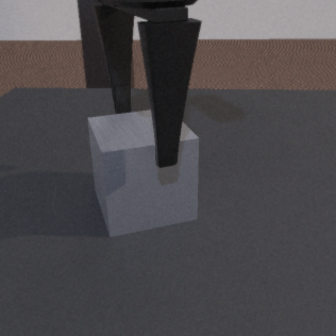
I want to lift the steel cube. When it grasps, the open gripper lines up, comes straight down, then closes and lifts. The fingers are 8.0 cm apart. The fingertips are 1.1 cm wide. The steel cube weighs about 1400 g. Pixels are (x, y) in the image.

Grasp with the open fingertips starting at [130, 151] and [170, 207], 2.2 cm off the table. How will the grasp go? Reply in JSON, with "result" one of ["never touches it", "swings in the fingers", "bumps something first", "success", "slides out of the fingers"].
{"result": "success"}
